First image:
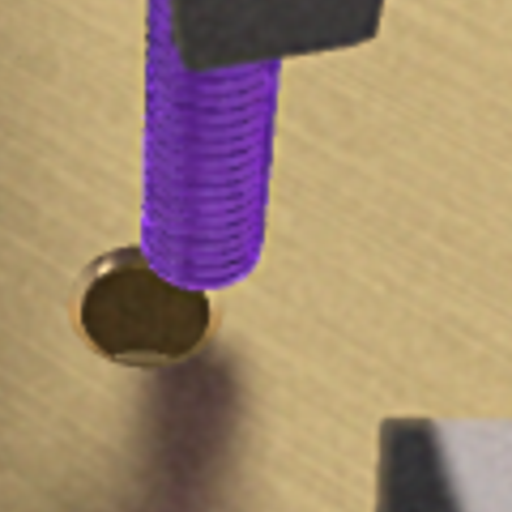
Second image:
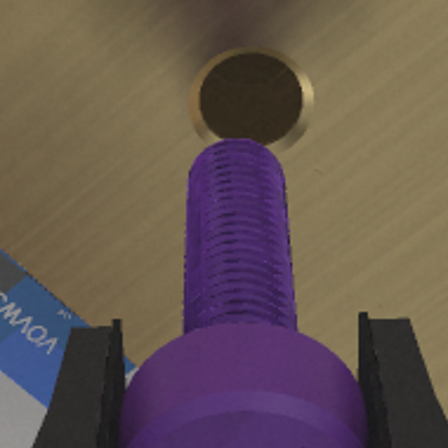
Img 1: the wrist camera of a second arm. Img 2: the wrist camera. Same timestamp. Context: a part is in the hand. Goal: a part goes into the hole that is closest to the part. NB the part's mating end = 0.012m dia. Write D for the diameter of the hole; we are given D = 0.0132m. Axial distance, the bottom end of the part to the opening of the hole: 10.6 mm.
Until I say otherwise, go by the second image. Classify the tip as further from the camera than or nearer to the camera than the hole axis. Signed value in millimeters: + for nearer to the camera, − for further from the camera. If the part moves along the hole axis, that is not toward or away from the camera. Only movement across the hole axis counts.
-5

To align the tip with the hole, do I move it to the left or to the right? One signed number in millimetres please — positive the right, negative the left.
2

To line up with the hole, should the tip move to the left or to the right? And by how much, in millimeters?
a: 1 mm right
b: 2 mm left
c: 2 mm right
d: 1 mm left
c
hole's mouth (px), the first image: [145, 305]
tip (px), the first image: [201, 246]
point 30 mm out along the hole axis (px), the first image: [151, 97]
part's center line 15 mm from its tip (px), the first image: [208, 140]
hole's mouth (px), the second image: [251, 104]
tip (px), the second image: [236, 179]
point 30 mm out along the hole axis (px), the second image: [257, 223]
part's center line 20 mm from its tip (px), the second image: [238, 265]
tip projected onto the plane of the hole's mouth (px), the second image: [235, 140]
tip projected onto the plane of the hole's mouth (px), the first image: [197, 314]

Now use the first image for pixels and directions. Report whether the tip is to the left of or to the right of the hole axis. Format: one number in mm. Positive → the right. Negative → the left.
5

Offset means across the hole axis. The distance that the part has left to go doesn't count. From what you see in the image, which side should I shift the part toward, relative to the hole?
The left
